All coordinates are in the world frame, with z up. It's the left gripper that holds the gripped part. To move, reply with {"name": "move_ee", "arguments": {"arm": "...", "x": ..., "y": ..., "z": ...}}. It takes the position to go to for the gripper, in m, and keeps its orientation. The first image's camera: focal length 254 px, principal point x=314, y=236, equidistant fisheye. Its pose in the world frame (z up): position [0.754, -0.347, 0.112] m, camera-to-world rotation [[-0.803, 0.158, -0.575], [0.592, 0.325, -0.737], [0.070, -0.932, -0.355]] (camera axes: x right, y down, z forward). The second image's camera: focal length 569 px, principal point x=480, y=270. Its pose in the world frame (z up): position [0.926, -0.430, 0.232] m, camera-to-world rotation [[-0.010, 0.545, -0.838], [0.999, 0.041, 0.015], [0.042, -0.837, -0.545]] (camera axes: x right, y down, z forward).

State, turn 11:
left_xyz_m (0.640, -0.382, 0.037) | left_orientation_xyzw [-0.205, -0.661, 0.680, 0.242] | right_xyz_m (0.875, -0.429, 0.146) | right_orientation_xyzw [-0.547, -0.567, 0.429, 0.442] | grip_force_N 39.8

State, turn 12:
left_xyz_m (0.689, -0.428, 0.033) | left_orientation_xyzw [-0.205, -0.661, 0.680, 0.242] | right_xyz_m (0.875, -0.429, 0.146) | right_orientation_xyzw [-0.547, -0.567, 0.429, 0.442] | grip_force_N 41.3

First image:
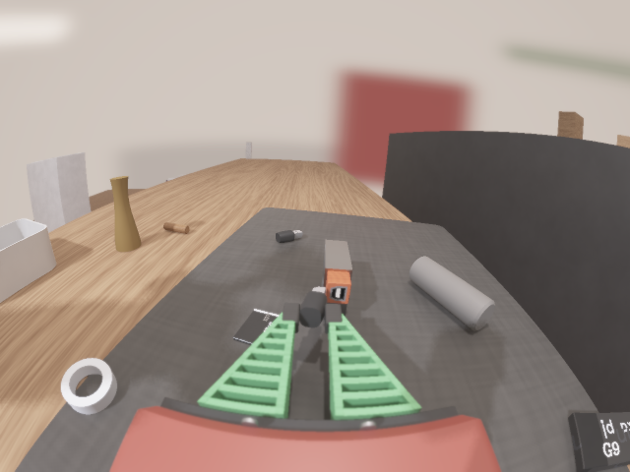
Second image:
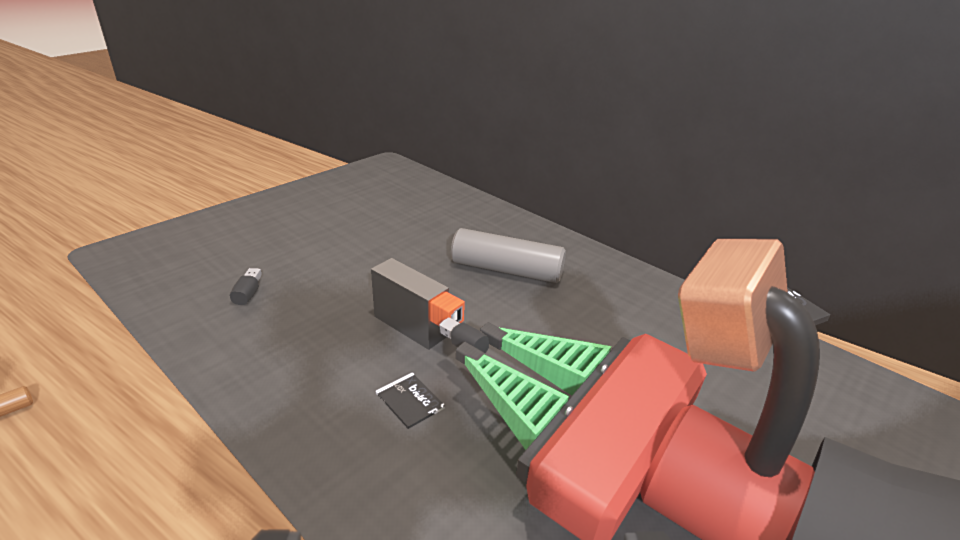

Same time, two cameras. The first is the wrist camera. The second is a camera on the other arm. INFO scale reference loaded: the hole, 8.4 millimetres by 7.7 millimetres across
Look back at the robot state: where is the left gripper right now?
(0.689, -0.428, 0.033)
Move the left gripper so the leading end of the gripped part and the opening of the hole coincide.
{"name": "move_ee", "arguments": {"arm": "left", "x": 0.680, "y": -0.422, "z": 0.033}}
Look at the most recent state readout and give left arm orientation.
[-0.205, -0.661, 0.680, 0.242]
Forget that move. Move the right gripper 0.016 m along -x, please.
{"name": "move_ee", "arguments": {"arm": "right", "x": 0.859, "y": -0.429, "z": 0.146}}
